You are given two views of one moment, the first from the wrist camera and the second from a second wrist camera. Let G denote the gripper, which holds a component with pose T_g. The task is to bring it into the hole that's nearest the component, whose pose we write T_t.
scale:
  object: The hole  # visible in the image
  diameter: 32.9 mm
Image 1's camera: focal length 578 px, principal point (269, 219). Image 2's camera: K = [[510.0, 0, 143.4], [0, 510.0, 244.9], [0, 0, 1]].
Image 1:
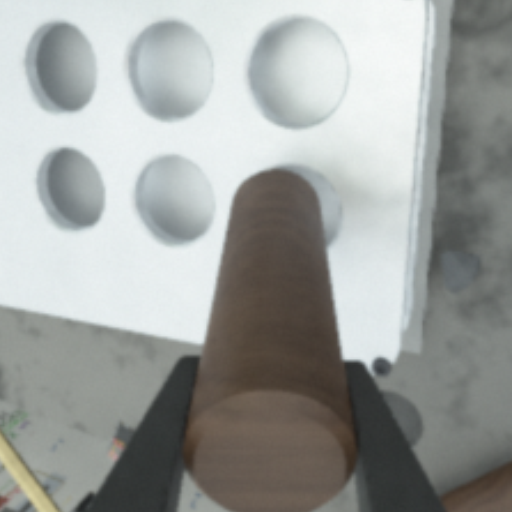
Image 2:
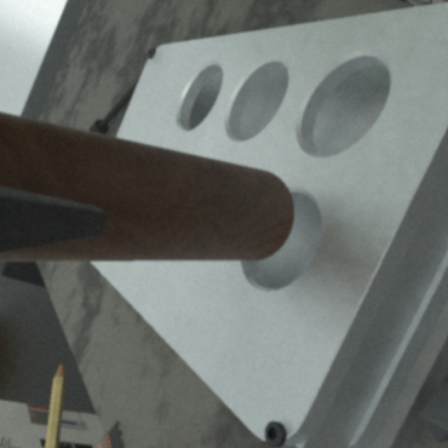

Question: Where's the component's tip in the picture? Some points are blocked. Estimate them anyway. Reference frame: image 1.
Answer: (275, 208)
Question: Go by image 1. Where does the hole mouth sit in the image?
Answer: (291, 214)
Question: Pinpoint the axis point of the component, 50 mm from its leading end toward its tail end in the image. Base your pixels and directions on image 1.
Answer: (273, 294)
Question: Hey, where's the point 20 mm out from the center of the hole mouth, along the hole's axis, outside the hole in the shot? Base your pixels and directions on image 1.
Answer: (270, 230)
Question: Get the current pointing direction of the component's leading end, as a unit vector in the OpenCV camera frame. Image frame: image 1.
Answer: [0.02, -0.43, 0.90]
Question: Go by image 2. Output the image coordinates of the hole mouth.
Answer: (277, 238)
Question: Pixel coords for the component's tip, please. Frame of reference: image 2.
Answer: (256, 215)
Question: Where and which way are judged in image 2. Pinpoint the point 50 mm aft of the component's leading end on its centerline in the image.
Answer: (143, 203)
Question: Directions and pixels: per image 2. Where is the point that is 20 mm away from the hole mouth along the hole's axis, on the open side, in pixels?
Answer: (231, 219)
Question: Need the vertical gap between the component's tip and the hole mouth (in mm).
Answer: 10 mm
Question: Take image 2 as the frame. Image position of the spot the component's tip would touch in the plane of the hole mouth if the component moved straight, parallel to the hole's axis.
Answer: (279, 225)
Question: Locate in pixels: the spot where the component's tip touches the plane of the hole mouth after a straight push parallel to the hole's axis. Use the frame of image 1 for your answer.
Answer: (285, 201)
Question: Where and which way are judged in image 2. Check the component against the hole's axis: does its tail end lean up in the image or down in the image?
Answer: Down
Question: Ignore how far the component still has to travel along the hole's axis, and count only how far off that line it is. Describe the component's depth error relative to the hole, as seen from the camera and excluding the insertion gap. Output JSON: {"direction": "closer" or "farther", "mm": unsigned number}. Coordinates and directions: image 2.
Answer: {"direction": "farther", "mm": 2}
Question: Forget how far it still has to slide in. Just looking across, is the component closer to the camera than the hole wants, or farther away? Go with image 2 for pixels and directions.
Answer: farther away
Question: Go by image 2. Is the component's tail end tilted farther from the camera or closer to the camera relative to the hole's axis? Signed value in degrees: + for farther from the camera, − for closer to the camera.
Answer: -19
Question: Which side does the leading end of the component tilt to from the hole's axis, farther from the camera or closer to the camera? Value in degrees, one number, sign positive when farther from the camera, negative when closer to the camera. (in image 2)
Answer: 19
